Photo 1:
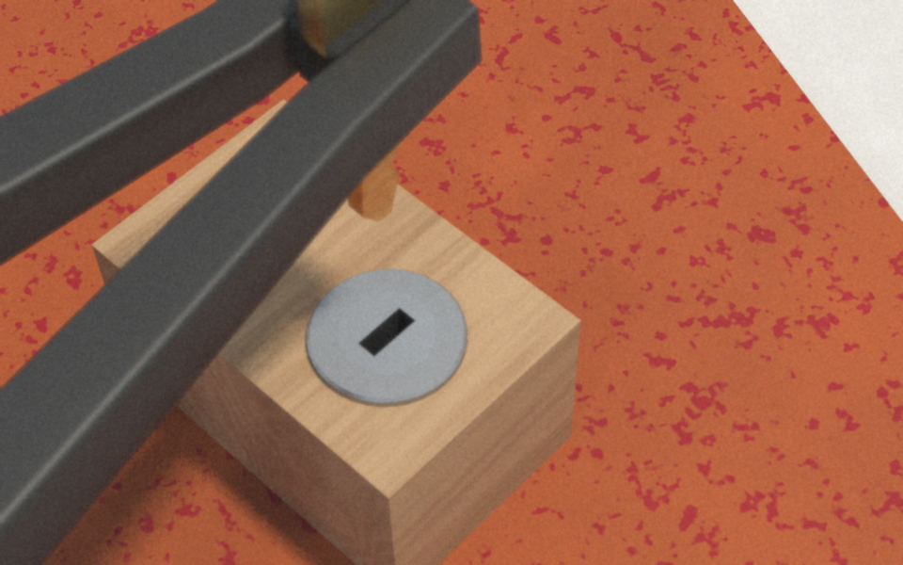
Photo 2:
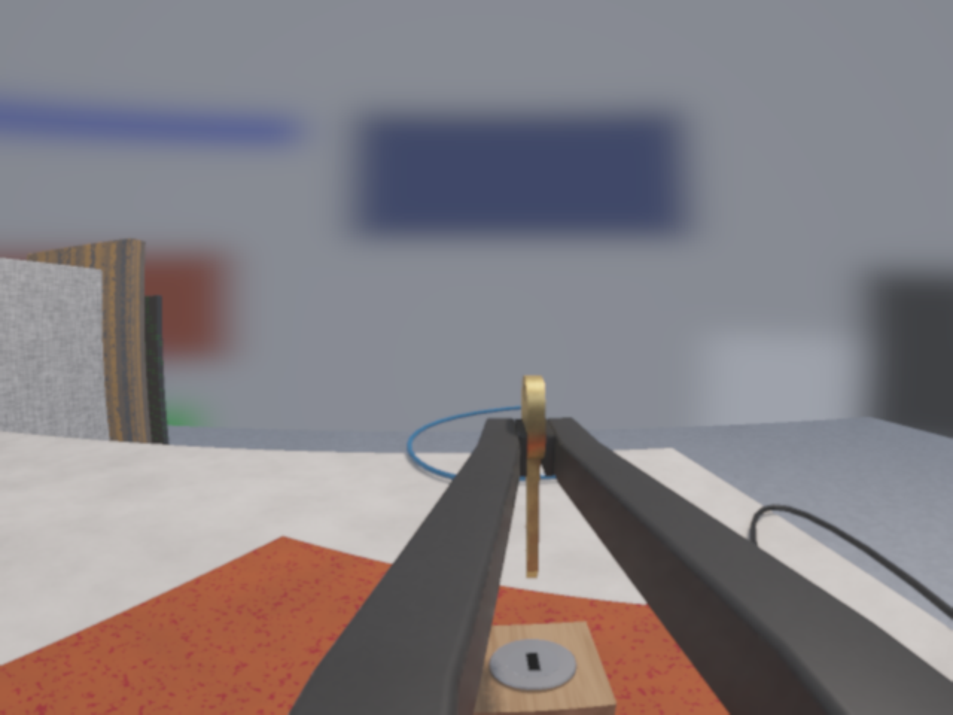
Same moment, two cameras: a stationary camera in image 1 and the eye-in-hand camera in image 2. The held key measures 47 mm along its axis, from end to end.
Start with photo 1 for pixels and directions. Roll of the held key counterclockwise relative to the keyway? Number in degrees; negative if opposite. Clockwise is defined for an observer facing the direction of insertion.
-1

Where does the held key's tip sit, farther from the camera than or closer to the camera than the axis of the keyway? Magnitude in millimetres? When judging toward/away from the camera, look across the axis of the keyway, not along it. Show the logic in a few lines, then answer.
Photo 1: tip at [378, 211], keyway at [386, 332]
Photo 2: tip at [531, 576], keyway at [533, 661]
Let g be the gap along the axis, d the offset away from photo 1's camera, and s the offset to the right in photo 1
s ≈ 0.2 mm
In photo 1 it looks 15.2 mm out along the axis: 0.56 g + 0.83 d = 15.2
In photo 2 it looks 20.4 mm out along the axis: 0.8 g + 0.33 d + 0.5 s = 20.4
Solving: g = 24.7 mm, d = 1.7 mm
Answer: Farther, 1.7 mm

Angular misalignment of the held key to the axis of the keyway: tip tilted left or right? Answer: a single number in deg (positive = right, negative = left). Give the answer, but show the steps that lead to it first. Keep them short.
Tip at [378, 211]
10 mm back along its center line: [376, 157]
If it were straight, that would be at [373, 160]
The difference has a component of 3.5 px right
At about 8.29 px/mm, that's 3.5 / 8.29 = 0.4 mm
Its top leans asin(0.4 / 10) = 2° that way, so its tip points left
Answer: -2

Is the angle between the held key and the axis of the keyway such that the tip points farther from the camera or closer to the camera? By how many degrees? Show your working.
If it were straight, the held key would be seen about 38° from end-on
It's seen about 41° from end-on
Its top leans 41 - 38 = 3° farther from the camera, so its tip points closer to the camera
Answer: Closer, 3 degrees
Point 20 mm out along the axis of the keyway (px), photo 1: [379, 244]
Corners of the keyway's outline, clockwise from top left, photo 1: [357, 343], [399, 307], [415, 320], [374, 356]
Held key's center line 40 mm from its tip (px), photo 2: [532, 408]
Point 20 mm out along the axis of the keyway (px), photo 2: [536, 596]
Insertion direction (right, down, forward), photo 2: [0.00, 1.00, 0.08]
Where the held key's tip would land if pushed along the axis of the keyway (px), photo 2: [527, 659]
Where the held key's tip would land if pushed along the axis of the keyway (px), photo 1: [387, 321]

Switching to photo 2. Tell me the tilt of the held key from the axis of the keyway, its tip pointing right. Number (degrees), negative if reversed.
1

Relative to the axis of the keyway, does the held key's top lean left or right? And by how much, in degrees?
Left, 1 degree
